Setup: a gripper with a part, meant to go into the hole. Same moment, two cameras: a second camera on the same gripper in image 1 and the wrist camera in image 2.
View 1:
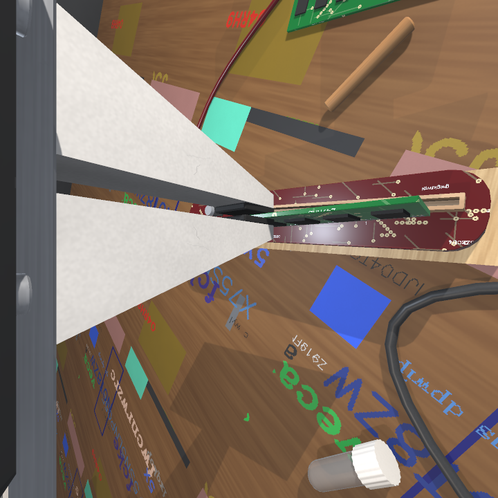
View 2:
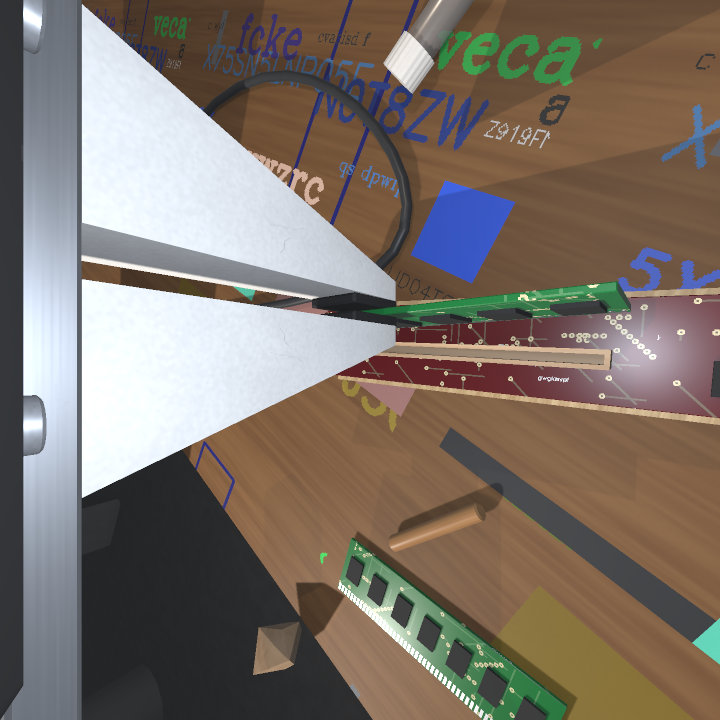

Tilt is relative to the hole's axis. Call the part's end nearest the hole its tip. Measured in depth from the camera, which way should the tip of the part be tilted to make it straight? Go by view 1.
Toward the camera

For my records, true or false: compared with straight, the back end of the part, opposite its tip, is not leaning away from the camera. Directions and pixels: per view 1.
True

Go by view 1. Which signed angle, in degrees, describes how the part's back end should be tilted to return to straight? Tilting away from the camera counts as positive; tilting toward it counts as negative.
+3°

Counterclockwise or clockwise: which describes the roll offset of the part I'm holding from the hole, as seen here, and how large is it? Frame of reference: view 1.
Counterclockwise, 4°.

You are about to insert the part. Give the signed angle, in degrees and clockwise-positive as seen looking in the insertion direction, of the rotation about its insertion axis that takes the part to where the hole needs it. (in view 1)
+4°

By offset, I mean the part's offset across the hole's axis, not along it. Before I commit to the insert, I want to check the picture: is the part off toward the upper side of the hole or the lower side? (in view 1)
It's off toward the lower side in the picture.

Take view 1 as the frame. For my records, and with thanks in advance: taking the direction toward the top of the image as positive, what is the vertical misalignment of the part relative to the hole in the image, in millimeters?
-9 mm

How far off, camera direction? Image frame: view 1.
4 mm too far from the camera.

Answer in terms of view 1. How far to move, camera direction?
4 mm toward the camera.

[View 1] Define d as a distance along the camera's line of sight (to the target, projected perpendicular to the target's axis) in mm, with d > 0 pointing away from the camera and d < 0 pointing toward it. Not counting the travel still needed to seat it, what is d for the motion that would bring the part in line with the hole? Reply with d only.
-4
